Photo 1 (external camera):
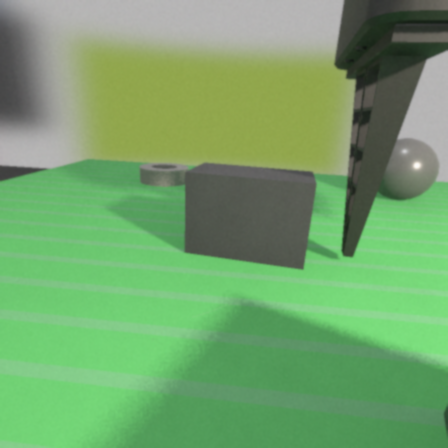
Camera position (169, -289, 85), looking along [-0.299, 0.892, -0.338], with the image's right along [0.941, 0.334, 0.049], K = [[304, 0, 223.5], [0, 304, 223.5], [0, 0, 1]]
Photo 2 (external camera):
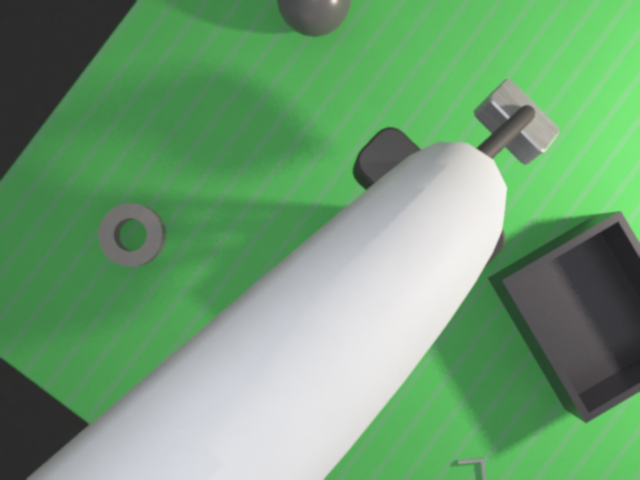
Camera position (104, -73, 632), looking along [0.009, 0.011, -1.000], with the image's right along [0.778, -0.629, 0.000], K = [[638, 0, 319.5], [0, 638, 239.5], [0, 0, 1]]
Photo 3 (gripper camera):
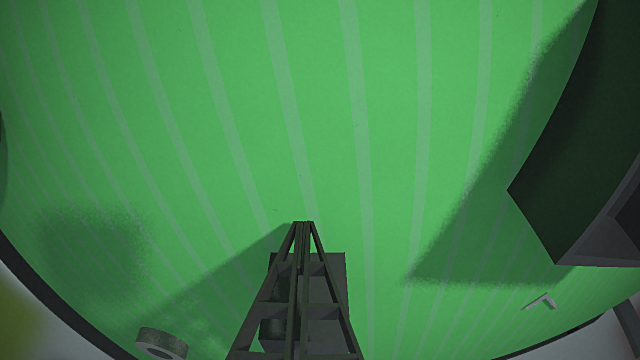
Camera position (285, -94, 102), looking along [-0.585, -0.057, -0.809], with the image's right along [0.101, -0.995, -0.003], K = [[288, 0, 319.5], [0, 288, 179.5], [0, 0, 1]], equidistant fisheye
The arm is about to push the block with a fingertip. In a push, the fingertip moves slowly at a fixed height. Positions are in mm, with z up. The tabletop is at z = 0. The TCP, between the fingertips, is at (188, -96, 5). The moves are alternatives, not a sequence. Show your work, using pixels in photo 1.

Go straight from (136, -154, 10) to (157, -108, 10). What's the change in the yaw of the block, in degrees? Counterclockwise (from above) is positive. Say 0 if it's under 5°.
Center of mass: (249, 211)
Path: (244, 272) to (296, 246)
Looking along the push, its line passes 32 mm right of the center of mass.
Pushing on the right turns it counterclockwise.
Answer: 33

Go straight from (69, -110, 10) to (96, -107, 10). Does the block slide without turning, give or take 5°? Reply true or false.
Center of mass: (249, 211)
Path: (169, 224) to (206, 228)
The line of the push goes through the center of mass.
That leaves almost no lever to turn it.
Answer: true
